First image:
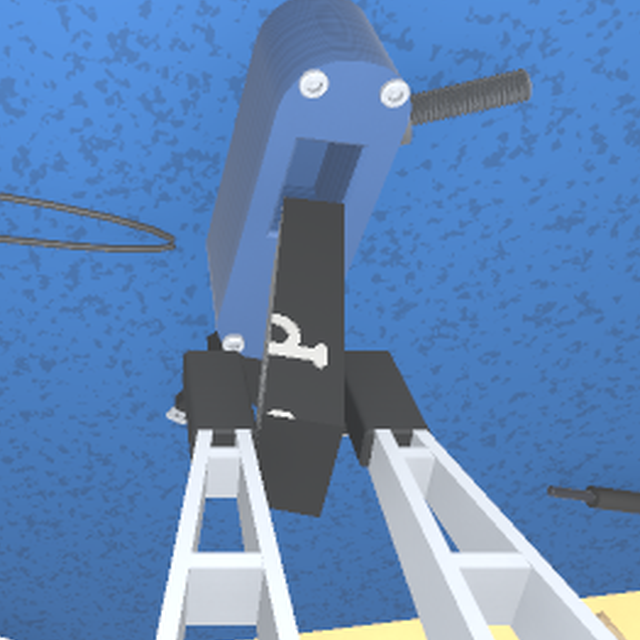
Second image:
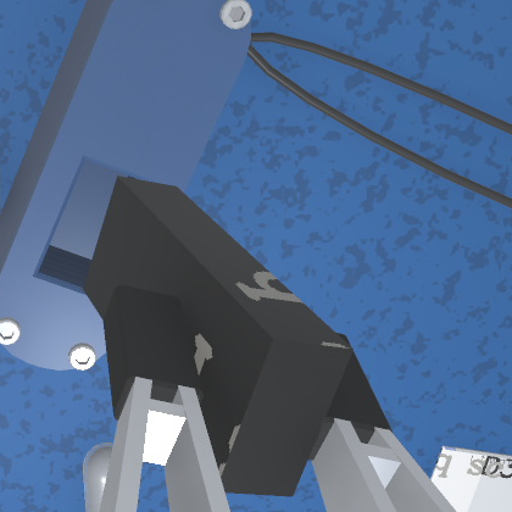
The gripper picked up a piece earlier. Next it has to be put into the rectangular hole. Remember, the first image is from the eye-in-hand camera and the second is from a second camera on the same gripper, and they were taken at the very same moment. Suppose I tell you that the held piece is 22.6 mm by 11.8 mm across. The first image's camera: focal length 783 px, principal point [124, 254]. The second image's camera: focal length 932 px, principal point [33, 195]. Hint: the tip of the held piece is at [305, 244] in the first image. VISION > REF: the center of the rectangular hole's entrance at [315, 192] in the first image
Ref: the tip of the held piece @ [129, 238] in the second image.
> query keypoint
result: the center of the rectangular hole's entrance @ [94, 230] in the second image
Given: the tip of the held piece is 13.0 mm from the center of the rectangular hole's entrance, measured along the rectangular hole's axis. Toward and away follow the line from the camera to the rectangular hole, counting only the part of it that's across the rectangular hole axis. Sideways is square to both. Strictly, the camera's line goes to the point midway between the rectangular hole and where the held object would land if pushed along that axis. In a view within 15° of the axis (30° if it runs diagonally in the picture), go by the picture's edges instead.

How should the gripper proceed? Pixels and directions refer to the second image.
Swing the piece's back end 9° left and 9° closer to the camera, pivoting on its tip. Twist it 7° clockwise, as seen from its back end. Shift the piece 5 mm left and 1 mm farther from the camera. Then slide it straight in.
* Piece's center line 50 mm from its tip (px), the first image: [294, 429]
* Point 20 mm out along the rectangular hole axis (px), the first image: [334, 251]
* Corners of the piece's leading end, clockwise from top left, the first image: [284, 196], [343, 203], [325, 289], [270, 281]
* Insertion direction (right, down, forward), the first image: [0.00, -0.64, 0.76]
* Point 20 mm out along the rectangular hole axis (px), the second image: [107, 267]
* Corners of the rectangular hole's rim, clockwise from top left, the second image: [85, 160], [152, 185], [103, 296], [38, 273]
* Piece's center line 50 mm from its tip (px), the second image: [255, 388]
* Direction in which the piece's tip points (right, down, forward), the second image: [-0.25, -0.36, 0.90]
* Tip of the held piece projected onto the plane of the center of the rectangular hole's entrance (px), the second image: [119, 215]
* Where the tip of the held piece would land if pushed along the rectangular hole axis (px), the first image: [295, 207]
